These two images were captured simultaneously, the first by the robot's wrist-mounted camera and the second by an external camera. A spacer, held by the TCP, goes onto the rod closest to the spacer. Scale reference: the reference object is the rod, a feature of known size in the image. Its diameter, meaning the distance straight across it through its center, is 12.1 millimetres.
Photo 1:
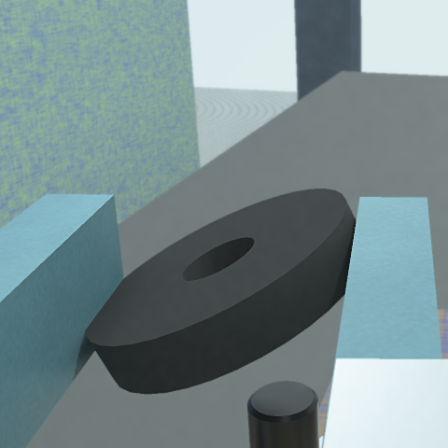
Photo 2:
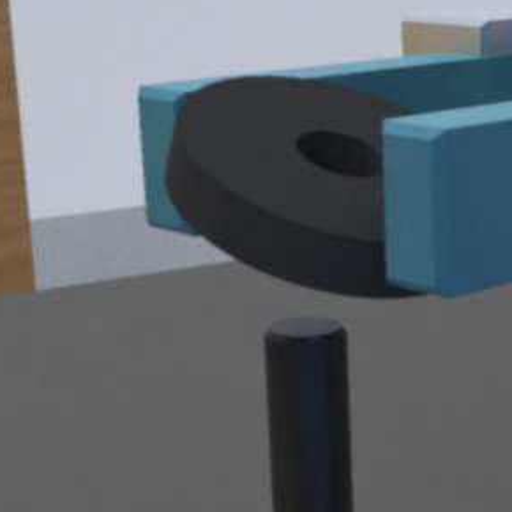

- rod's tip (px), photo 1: (282, 397)
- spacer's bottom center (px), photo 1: (243, 303)
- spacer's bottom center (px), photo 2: (326, 208)
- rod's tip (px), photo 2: (305, 326)
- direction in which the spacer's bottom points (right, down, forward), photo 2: [-0.30, 0.81, 0.51]

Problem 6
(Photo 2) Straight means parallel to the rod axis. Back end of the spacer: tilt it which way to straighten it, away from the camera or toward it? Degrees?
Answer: Away from the camera, 18°

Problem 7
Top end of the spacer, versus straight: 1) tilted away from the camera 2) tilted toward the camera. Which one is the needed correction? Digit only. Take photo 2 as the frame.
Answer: 1
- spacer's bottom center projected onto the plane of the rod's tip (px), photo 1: (249, 397)
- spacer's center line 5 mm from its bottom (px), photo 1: (229, 278)
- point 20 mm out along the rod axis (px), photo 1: (277, 292)

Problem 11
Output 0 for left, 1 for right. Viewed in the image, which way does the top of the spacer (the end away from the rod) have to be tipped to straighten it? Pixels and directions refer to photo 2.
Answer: 0

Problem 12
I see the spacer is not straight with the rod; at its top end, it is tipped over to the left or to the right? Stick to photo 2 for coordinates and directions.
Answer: It is tipped to the right.
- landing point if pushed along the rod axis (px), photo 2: (331, 333)
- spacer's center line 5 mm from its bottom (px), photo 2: (334, 177)

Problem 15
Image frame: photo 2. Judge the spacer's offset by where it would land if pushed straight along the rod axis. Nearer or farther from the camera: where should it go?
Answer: farther

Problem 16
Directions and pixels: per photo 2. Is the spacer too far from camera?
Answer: No
